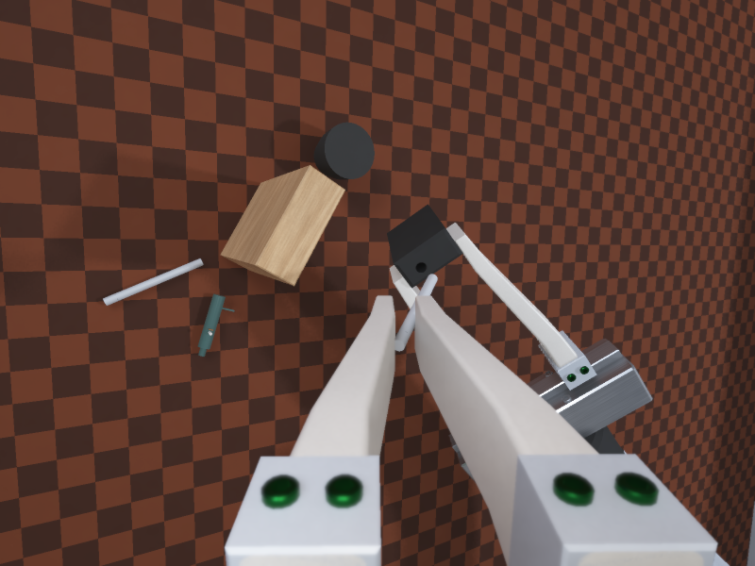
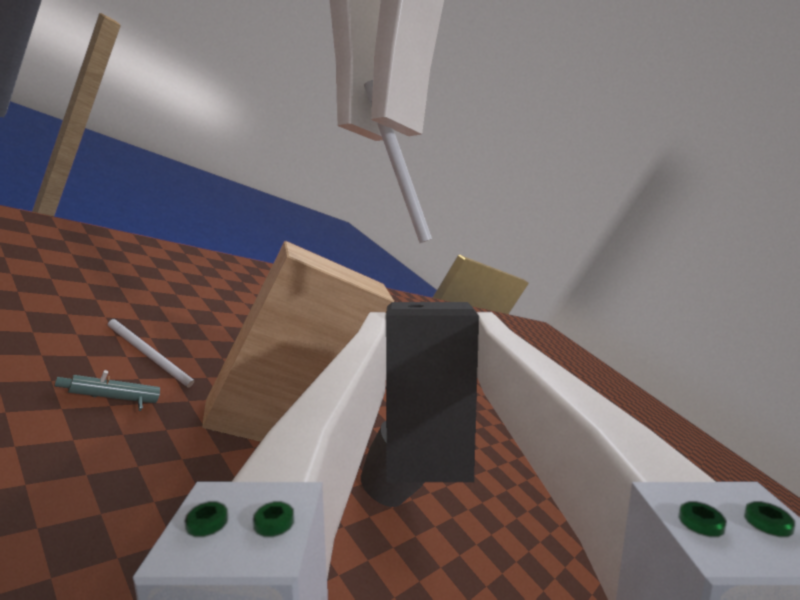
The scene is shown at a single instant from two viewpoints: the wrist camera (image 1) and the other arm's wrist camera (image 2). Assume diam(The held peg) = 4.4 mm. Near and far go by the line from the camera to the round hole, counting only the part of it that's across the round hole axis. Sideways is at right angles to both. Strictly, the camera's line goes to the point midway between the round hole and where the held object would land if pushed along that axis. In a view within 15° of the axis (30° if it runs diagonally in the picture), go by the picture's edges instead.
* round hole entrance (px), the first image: (421, 267)
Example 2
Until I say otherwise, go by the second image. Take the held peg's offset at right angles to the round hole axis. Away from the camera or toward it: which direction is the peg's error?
Away from the camera.
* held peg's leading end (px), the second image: (425, 241)
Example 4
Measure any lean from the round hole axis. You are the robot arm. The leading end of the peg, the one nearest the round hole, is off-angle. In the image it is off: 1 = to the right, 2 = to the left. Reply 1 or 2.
1
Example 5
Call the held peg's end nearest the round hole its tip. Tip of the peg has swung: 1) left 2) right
2
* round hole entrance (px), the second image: (415, 305)
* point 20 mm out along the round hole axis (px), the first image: (426, 282)
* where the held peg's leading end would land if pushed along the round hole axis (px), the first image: (425, 263)
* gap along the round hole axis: 21.7 mm
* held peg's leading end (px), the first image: (432, 278)
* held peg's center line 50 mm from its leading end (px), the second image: (374, 96)
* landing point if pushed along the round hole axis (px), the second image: (425, 305)
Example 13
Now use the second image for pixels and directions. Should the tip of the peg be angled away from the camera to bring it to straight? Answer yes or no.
yes
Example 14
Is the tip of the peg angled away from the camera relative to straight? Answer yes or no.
no
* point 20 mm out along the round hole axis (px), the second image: (416, 246)
